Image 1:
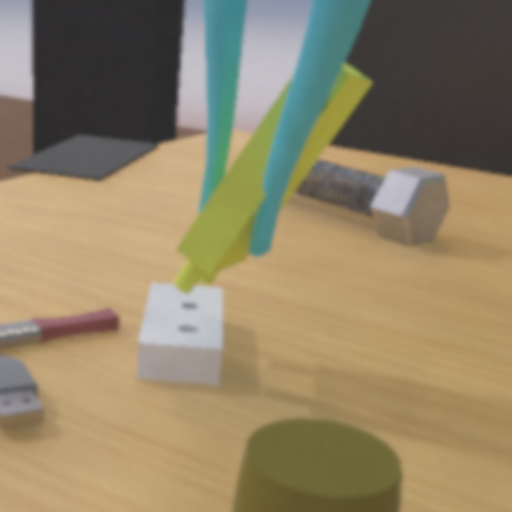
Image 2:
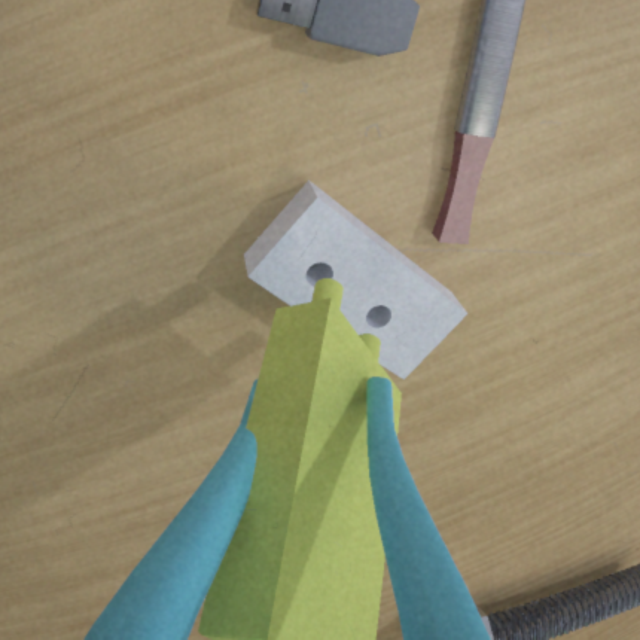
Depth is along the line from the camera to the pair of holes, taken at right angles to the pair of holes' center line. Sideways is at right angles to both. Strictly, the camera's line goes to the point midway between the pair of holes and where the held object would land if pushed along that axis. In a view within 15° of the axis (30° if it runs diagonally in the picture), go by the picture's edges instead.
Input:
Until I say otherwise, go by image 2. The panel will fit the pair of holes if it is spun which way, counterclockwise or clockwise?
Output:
counterclockwise
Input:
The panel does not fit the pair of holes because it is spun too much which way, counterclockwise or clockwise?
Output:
clockwise
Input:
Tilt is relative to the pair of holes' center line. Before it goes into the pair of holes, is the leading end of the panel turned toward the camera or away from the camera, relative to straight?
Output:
toward
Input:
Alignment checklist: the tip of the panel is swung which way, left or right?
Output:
right
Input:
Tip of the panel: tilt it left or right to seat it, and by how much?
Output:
Left by 26°
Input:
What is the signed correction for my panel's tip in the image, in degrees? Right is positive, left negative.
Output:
-26°
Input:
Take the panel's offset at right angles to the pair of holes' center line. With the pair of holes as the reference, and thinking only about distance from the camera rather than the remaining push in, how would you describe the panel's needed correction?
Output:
Further from the camera
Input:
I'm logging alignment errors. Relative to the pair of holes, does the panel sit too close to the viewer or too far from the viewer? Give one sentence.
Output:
It sits too close to the viewer.
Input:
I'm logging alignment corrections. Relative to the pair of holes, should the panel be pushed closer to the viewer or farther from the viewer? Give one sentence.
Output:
It should be pushed farther from the viewer.
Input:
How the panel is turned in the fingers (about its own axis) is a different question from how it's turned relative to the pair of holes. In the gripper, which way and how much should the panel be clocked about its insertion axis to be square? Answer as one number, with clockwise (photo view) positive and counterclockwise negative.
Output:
23°
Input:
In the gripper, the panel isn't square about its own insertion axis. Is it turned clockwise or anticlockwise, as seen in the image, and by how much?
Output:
anticlockwise, 23°
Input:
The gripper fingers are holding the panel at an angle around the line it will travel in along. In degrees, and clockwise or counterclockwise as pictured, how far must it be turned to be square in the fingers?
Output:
23 degrees, clockwise
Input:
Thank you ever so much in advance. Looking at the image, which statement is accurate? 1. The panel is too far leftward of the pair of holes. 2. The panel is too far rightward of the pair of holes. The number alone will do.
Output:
1
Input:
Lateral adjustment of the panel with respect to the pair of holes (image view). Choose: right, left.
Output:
Right
